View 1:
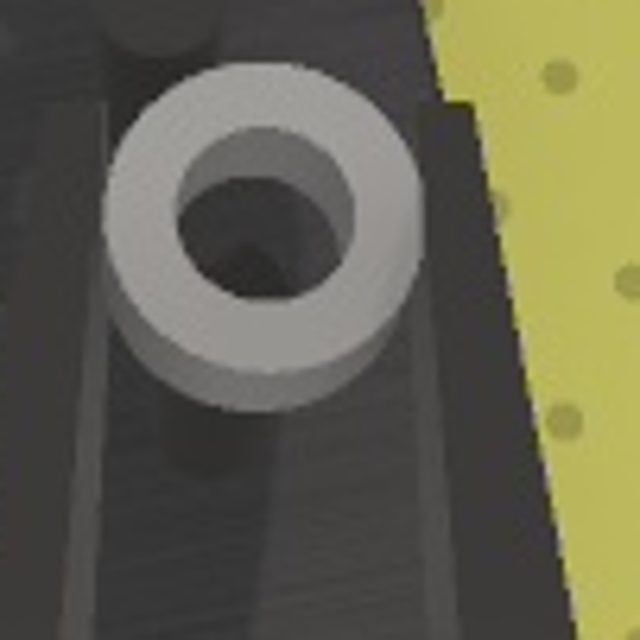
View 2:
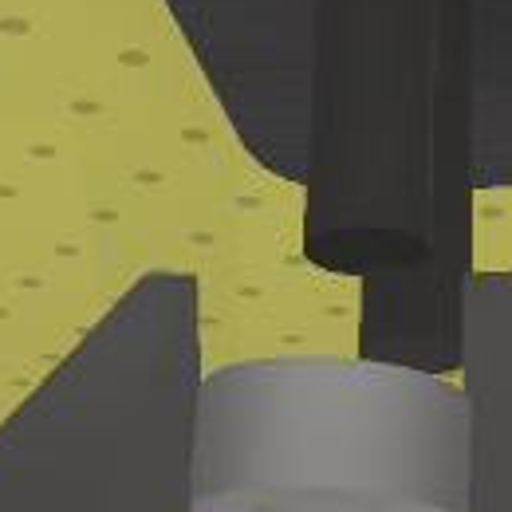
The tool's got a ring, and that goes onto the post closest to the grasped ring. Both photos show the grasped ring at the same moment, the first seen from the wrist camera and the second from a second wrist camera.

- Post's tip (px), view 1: [220, 304]
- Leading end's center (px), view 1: [254, 259]
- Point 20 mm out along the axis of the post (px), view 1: [230, 211]
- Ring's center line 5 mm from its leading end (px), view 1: [261, 231]
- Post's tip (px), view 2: [366, 252]
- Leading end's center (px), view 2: [336, 396]
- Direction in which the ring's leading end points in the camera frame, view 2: [0.07, -0.95, 0.30]
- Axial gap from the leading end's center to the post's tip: 9.9 mm
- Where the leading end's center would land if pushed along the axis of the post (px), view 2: [341, 252]
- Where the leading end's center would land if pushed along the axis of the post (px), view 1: [247, 303]

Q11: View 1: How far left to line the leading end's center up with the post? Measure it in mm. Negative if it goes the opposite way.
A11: 1.7

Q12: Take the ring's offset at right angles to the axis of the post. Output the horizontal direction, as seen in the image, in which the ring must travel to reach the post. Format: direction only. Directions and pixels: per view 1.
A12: left

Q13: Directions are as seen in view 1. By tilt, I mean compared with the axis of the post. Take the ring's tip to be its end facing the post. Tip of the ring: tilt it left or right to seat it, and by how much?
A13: Right by 2°

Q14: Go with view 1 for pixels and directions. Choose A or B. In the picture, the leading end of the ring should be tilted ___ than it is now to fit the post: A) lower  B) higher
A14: B

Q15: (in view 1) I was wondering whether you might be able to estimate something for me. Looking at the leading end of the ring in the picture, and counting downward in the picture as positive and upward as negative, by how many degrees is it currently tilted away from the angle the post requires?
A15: +3°

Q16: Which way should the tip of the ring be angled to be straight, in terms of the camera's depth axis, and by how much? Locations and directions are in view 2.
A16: Away from the camera, 3°
